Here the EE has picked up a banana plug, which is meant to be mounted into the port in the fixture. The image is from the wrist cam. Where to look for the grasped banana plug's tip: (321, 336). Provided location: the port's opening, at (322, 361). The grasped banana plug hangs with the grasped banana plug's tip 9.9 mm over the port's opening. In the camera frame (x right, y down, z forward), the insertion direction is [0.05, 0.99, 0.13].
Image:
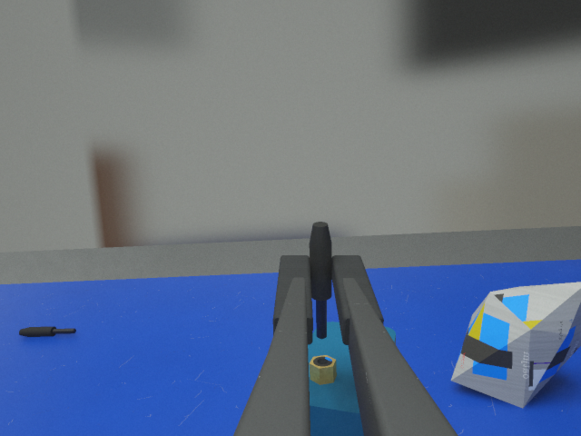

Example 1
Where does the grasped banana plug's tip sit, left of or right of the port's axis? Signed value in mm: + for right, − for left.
0
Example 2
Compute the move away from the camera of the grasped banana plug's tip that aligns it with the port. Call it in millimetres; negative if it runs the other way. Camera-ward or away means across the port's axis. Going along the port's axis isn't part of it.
0
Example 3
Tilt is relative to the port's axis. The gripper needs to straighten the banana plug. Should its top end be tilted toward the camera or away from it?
away
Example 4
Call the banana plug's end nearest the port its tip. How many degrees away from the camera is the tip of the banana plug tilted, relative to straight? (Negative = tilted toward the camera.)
12°
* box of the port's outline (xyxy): [317, 358, 328, 364]
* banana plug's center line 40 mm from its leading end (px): (320, 238)
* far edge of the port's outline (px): (322, 358)
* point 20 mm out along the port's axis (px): (320, 311)
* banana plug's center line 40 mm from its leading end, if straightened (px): (317, 232)
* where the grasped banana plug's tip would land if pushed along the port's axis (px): (322, 361)
